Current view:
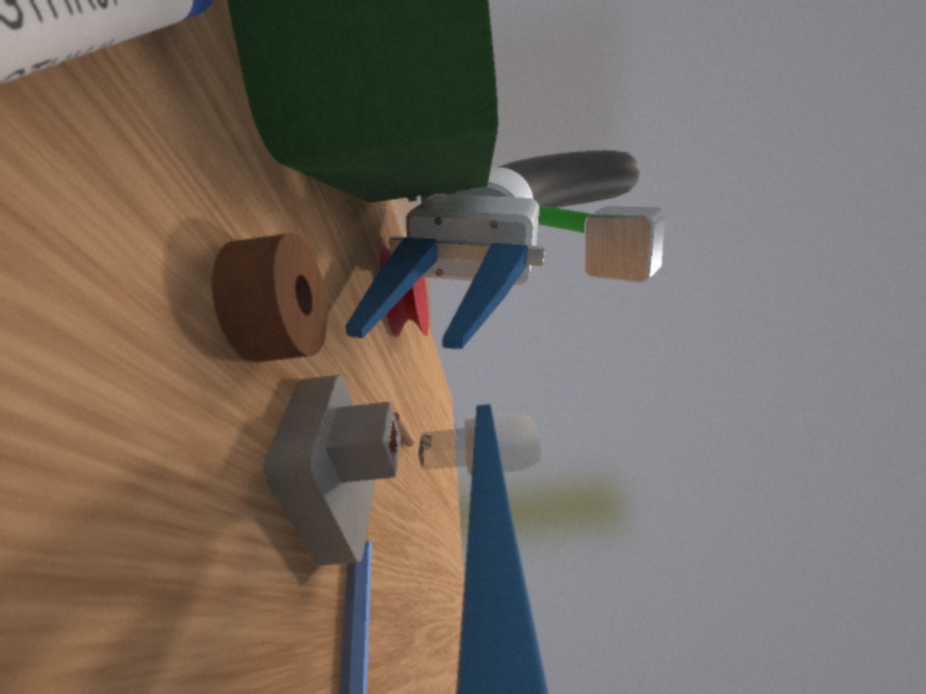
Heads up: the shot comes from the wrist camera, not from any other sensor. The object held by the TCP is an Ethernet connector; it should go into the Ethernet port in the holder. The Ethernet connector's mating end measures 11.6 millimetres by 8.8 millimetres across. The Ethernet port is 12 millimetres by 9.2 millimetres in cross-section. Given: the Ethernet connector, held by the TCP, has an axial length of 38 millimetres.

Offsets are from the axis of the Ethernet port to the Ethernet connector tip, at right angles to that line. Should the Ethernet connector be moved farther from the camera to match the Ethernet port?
No
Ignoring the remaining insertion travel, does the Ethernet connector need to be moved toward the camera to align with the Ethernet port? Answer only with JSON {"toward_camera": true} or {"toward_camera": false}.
{"toward_camera": true}
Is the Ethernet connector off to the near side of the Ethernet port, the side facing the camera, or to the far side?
far
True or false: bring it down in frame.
False
